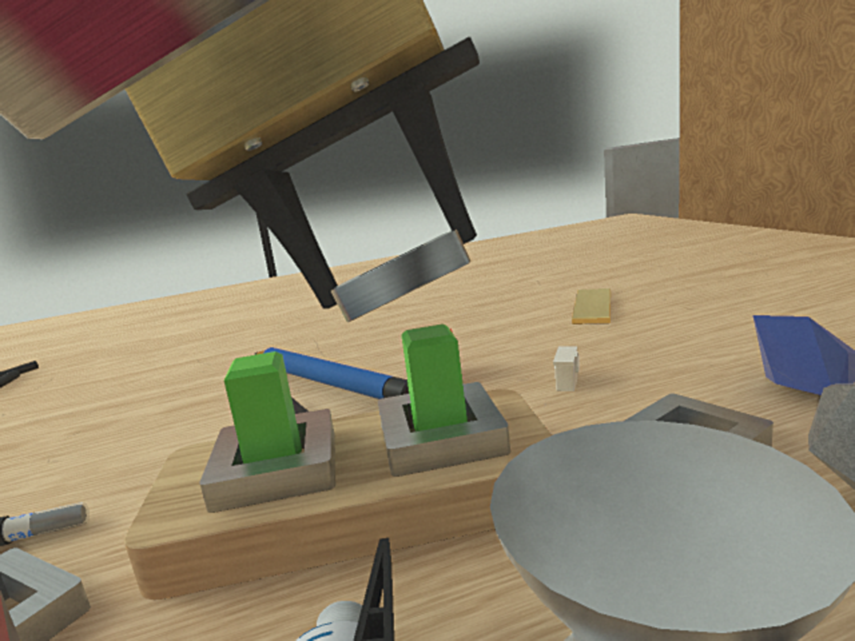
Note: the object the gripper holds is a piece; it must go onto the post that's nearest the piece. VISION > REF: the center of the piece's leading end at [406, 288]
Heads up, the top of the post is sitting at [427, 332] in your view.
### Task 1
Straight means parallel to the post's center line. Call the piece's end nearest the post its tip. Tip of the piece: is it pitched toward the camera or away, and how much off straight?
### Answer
Toward, 9°
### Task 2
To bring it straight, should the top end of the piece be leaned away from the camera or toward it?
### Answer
Lean it 9 degrees toward the camera.
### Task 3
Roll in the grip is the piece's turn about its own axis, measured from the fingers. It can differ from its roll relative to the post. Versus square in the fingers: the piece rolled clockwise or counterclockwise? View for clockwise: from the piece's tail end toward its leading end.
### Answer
Counterclockwise
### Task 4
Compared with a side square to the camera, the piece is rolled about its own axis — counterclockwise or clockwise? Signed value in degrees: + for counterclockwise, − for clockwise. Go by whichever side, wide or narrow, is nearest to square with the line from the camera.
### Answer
1
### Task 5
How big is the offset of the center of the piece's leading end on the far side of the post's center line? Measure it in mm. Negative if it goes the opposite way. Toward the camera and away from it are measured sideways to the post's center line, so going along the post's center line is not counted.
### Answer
-5.2
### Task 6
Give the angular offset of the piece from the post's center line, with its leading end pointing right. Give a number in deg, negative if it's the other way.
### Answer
18
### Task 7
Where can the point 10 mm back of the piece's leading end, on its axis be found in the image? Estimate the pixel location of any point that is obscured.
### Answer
[392, 259]
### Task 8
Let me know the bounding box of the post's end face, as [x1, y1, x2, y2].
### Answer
[406, 323, 450, 341]
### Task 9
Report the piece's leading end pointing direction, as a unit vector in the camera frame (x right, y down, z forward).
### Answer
[0.43, 0.89, 0.13]
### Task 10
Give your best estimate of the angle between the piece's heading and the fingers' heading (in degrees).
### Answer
0
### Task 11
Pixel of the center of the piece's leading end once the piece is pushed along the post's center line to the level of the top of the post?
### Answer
[413, 338]
